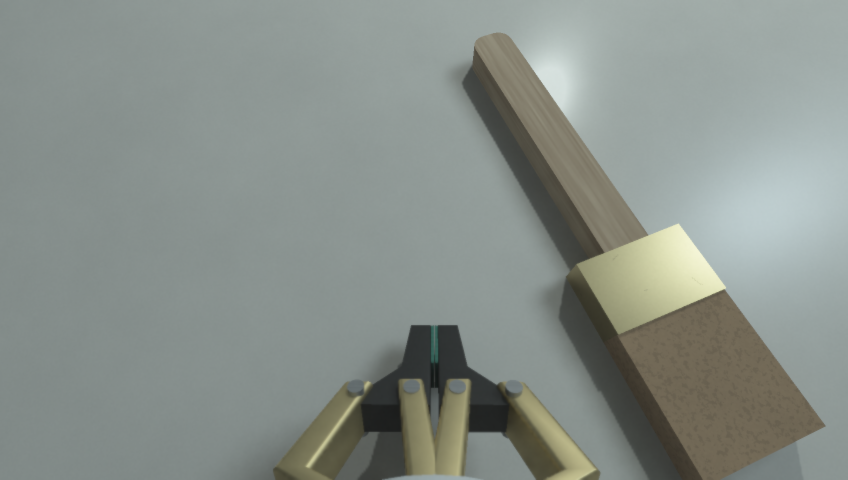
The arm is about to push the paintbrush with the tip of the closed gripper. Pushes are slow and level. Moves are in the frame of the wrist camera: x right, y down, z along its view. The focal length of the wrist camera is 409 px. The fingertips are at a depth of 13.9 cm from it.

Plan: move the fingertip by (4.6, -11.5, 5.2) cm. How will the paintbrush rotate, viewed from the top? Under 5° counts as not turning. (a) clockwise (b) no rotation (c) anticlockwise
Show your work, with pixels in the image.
The push goes from (434, 337) to (530, 63).
In the image, it goes mostly up.
The center of mass is at (613, 240).
The push's line passes left of the center of mass.
Pushing up, left of the center of mass, turns it clockwise.
Answer: a

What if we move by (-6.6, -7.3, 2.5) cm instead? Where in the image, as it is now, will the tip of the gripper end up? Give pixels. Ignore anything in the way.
(267, 140)

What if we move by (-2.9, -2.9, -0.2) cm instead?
(348, 252)

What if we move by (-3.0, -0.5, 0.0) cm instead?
(345, 321)
